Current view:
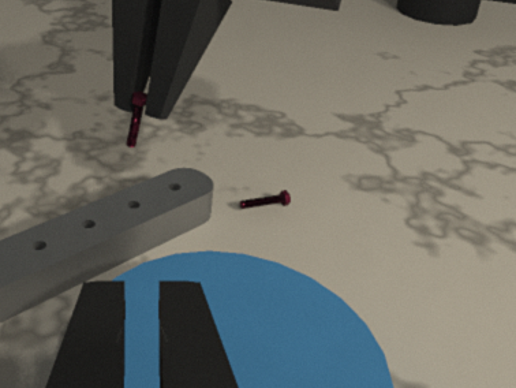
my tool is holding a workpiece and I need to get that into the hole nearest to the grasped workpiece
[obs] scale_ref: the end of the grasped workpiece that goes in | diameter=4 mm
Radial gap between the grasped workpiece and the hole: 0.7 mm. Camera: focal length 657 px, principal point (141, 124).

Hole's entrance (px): (133, 204)
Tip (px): (130, 144)
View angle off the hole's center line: 54 degrees
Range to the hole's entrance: 27.2 cm
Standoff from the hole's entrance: 28 mm
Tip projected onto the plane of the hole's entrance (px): (129, 203)
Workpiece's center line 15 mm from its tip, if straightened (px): (131, 111)
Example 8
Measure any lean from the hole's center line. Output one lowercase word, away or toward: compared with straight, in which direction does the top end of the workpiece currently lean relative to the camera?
toward
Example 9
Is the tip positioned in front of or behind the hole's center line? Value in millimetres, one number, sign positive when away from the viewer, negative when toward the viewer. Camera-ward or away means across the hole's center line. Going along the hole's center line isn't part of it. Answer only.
1
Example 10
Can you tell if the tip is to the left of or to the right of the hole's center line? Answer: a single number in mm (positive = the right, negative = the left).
-2
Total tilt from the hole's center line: 10 degrees
